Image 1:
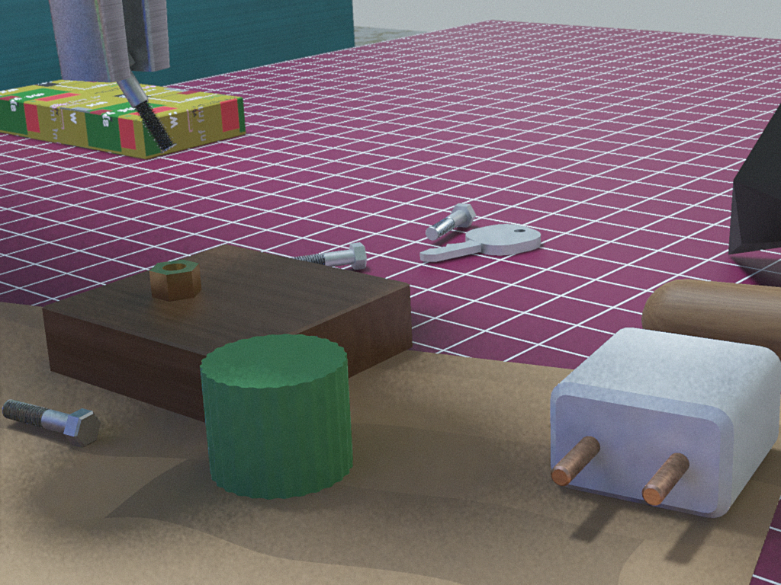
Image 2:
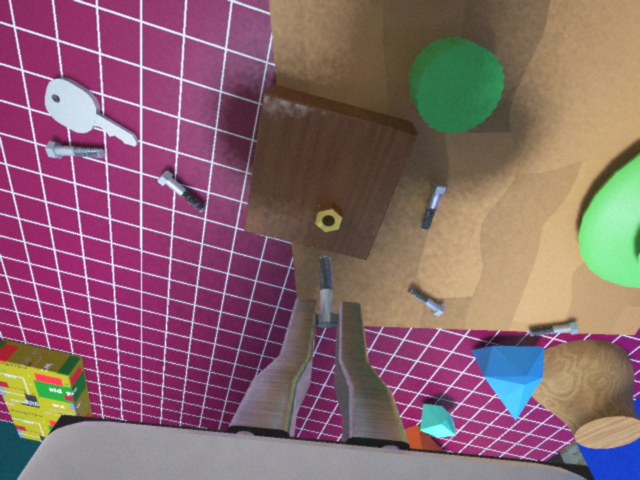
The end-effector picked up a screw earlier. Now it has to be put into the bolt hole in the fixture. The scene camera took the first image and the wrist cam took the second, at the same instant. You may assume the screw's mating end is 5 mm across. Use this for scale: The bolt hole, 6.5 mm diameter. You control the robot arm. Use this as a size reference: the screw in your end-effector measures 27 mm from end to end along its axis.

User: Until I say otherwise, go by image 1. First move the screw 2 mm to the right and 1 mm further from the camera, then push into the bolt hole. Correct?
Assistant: No. That move goes the wrong way. Swing the screw's rear end 26° to the right and 13° nearer to the camera, pivoting on its tip. Move the screw 2 mm to the left and 1 mm further from the camera. Then slide it straight in.
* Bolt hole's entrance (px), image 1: [174, 267]
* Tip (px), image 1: [168, 149]
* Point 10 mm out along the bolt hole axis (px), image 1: [170, 231]
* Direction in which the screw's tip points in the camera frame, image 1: [0.51, 0.85, 0.16]
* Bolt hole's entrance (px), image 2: [328, 220]
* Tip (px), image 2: [324, 258]
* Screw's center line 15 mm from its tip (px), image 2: [326, 293]
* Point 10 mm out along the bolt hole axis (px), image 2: [327, 232]
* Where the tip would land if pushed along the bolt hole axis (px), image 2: [329, 216]
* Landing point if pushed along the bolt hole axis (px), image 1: [180, 268]
